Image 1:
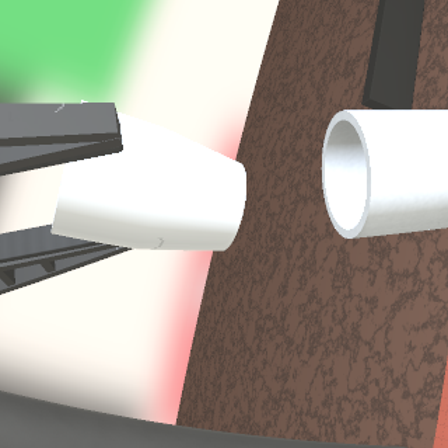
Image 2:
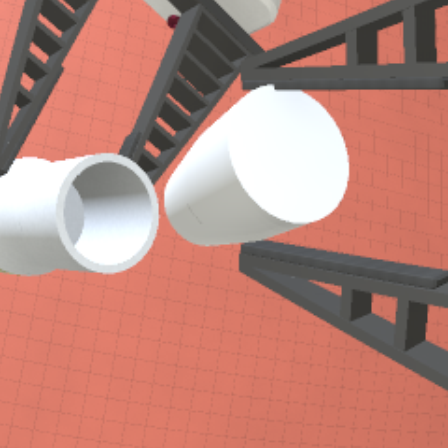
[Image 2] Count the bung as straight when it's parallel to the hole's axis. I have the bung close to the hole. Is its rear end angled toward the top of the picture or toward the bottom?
Top
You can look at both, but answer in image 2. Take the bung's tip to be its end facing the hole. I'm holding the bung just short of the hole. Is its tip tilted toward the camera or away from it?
Away from the camera.
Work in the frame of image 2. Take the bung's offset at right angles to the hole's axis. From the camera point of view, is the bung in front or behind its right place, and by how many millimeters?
Behind, 5.1 mm
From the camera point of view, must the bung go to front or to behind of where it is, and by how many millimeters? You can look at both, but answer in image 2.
To front, 5.1 mm
